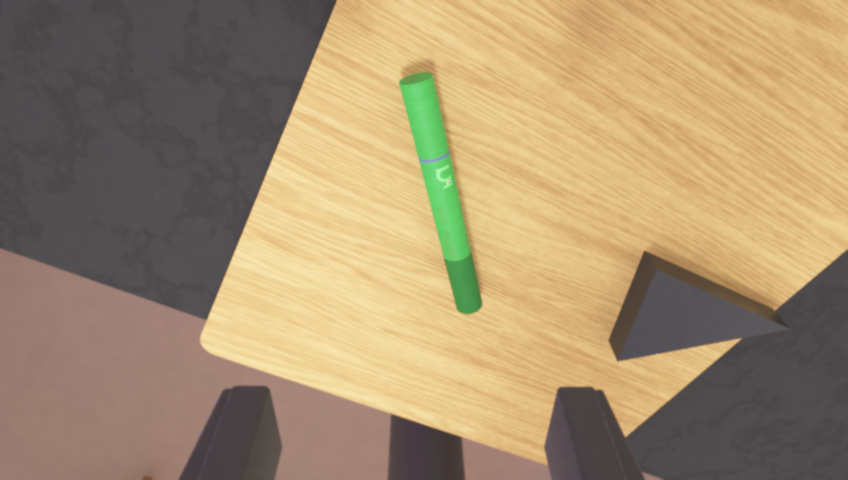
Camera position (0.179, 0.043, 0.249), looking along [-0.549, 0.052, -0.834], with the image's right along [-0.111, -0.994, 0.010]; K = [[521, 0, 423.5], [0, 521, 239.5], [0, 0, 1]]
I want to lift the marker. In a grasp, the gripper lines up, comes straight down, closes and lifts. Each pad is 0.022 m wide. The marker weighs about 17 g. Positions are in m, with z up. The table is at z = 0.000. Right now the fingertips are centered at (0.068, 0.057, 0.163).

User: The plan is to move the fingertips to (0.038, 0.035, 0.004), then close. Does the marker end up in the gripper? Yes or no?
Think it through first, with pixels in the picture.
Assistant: Open fingertips: (397, 203) and (527, 204)
Their height above the table: 0.004 m
Way in: clear.
The fingers overlap it by 0.013 m from their tips.
Width at the pads: 0.018 m
Once gripped, the pads press on it head-on.
Weight: about 17 g
Center of mass: (446, 207), 0.000 m horizontally from the middle of where it's gripped
The pads can hold that.
Answer: Yes

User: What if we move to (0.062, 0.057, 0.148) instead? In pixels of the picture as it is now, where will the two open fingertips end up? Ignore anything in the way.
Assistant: (293, 386) and (538, 387)

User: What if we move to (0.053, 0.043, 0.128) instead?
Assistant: (355, 354) and (570, 355)

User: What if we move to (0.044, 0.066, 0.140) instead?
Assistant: (285, 408) and (505, 409)

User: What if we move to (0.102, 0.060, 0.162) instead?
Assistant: (223, 316) and (539, 317)
